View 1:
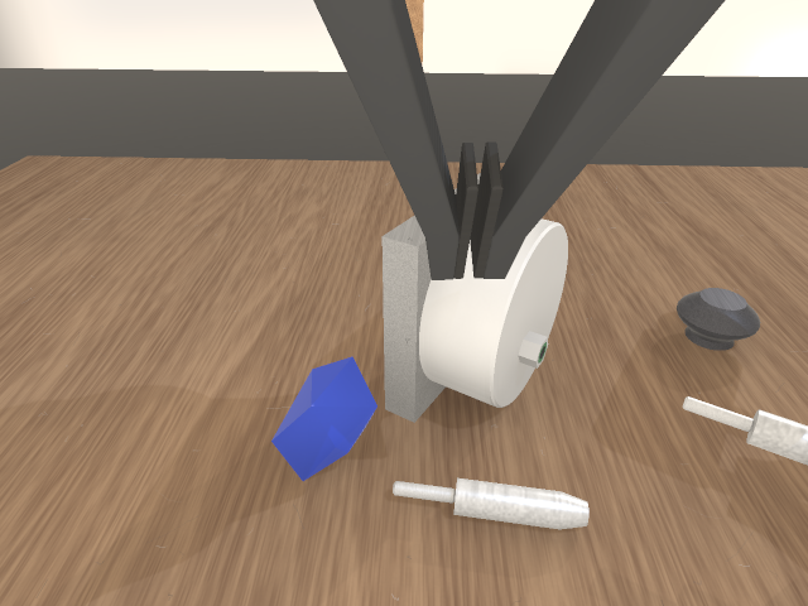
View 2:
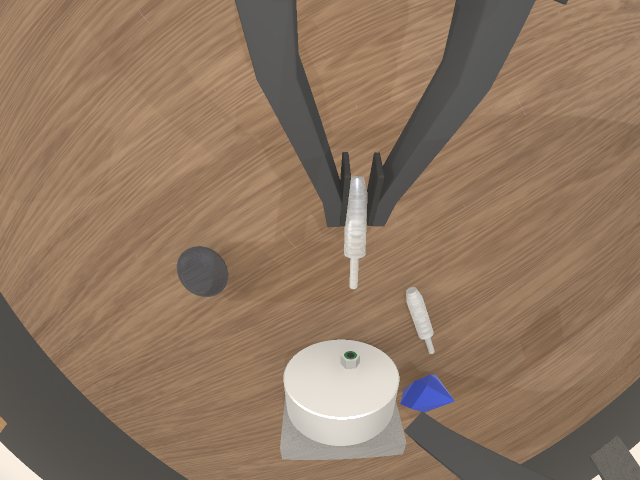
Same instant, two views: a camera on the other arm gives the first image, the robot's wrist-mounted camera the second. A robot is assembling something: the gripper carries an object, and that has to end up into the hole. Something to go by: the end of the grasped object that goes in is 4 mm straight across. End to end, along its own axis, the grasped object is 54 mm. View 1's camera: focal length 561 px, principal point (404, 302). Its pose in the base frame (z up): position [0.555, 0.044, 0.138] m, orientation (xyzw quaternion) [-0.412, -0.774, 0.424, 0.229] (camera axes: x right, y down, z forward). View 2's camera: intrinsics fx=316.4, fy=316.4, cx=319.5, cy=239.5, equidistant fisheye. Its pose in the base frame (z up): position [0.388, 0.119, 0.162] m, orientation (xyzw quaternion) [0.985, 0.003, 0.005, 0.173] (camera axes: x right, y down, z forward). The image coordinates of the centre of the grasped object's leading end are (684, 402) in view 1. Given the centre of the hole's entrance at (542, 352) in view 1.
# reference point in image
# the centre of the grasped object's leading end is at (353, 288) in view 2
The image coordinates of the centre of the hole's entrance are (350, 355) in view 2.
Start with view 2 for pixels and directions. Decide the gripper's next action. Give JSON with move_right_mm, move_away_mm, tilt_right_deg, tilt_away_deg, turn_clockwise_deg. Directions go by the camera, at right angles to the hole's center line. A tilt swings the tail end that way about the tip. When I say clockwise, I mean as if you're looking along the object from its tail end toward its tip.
{"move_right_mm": 0.0, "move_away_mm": 0.0, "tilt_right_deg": 0, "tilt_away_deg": 0, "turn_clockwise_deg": 0}
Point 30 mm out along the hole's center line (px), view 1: (636, 385)
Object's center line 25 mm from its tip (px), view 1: (781, 436)
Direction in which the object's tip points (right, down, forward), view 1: [-0.84, -0.29, 0.45]
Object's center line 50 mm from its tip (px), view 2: (356, 186)
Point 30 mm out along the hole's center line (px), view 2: (352, 311)
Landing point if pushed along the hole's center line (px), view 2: (350, 355)
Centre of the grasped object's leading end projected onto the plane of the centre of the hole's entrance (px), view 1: (542, 352)
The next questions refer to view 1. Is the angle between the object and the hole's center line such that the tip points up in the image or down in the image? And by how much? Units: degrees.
0°
